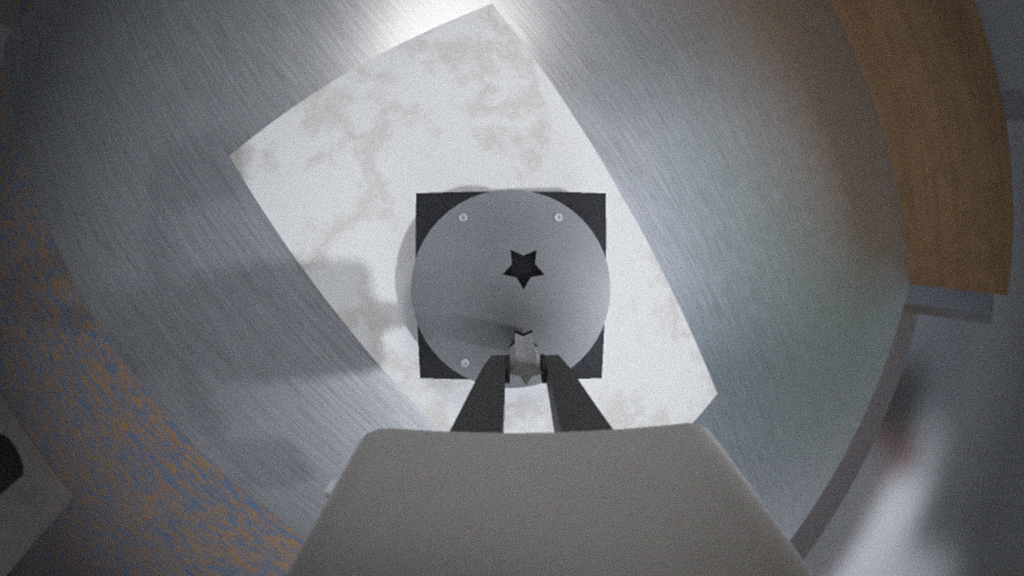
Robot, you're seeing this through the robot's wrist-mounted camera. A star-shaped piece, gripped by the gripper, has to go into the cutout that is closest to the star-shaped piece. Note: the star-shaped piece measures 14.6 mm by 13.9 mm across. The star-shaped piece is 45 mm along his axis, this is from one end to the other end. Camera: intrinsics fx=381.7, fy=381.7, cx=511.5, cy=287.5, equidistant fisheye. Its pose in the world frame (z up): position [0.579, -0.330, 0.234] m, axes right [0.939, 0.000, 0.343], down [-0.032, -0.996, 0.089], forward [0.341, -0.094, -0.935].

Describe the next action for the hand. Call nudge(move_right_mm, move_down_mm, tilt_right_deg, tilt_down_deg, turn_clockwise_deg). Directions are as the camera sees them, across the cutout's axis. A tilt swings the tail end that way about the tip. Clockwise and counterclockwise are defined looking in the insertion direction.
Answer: nudge(0.2, 0.3, 0, 0, 0)

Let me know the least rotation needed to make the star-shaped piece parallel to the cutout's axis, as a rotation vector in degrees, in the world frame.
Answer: [0, 0, 0]

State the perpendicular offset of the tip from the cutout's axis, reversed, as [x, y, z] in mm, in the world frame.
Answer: [0.2, -0.3, 0.1]

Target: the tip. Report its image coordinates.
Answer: (523, 344)

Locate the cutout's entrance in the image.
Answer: (523, 341)

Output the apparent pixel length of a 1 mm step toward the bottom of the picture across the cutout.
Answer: 1.8

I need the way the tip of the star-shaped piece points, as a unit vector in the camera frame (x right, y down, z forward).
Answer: [0.00, -0.09, 1.00]

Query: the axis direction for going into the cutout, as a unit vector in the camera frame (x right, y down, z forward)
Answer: [0.00, -0.09, 1.00]

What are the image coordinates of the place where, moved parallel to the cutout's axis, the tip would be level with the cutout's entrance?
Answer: (522, 341)
